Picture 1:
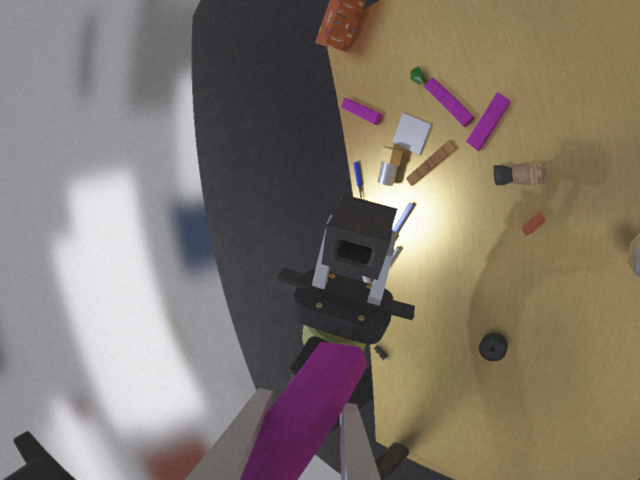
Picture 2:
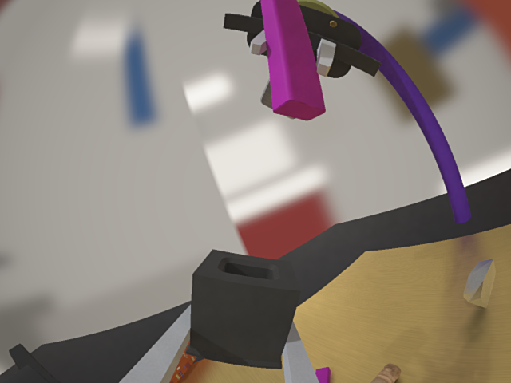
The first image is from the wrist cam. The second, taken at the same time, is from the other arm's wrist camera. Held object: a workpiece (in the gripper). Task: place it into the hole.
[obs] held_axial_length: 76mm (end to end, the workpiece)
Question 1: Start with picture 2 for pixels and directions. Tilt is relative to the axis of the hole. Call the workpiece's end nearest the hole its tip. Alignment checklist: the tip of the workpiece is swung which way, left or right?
right

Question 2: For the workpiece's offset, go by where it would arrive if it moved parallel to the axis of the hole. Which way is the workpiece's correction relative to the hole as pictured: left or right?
Left

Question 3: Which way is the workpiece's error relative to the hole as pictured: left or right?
Right

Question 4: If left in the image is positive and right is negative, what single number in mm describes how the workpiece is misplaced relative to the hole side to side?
-10.1 mm

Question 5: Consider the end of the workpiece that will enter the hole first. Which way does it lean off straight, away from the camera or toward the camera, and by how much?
Toward the camera, 3.9°
